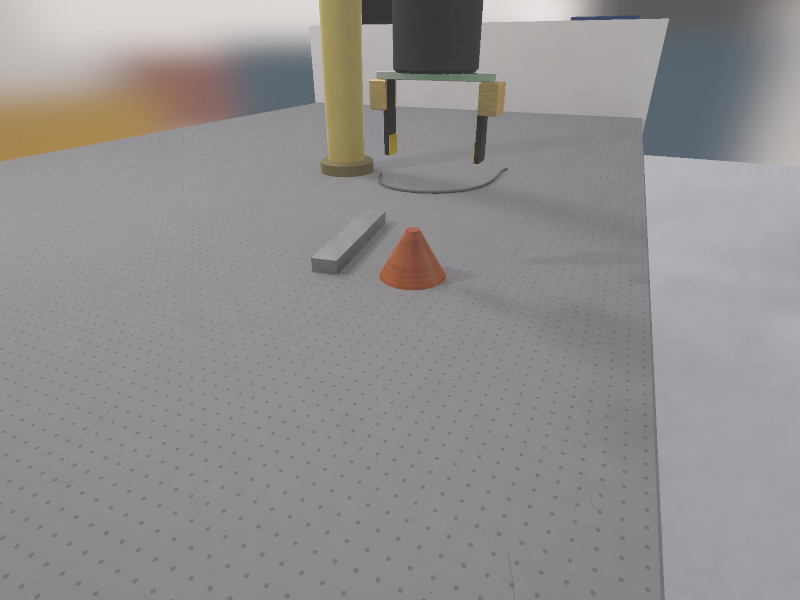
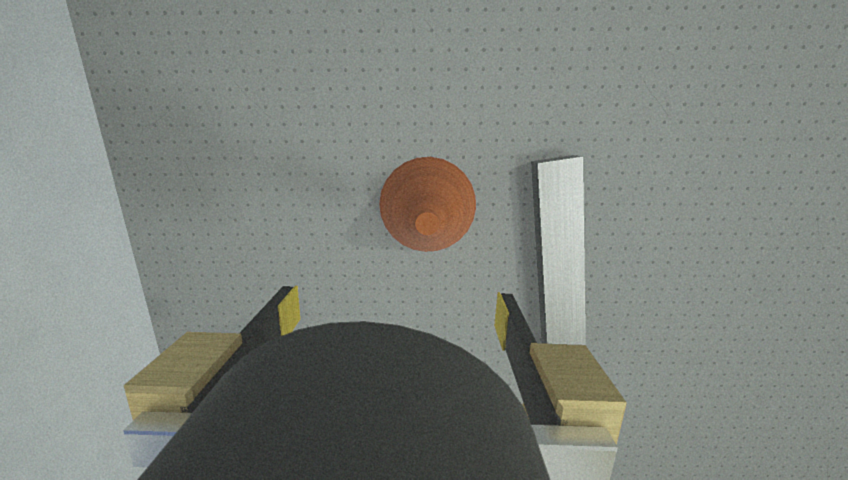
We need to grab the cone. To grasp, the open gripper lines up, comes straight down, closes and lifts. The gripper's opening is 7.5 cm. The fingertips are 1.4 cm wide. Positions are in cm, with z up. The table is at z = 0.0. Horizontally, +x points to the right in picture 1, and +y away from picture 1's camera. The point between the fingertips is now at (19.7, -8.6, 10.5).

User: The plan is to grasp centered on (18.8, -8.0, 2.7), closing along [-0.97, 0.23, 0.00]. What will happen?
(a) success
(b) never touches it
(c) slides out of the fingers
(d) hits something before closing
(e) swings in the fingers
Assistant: c
